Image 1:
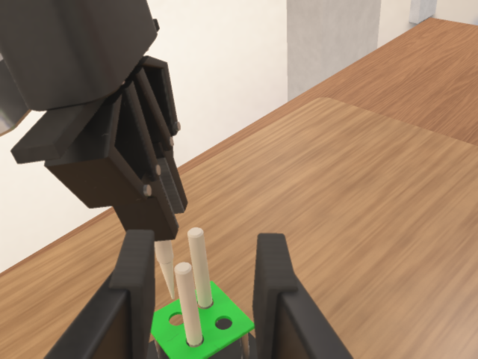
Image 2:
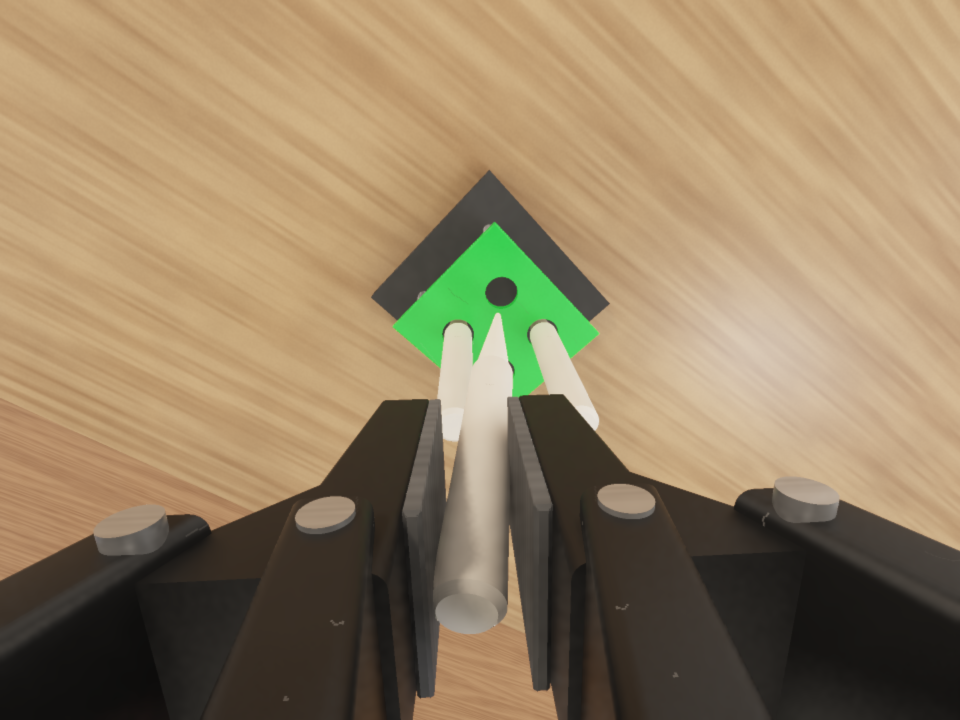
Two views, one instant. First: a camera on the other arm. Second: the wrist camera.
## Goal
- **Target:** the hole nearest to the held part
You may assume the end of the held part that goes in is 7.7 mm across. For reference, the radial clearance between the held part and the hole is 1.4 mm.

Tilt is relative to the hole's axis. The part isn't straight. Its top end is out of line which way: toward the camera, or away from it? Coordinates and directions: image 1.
toward

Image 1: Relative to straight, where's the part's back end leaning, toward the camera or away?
It's leaning toward the camera.

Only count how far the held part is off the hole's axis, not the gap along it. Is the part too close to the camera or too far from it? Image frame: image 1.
Too close

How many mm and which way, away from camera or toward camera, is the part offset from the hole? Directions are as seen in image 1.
2.5 mm toward the camera.
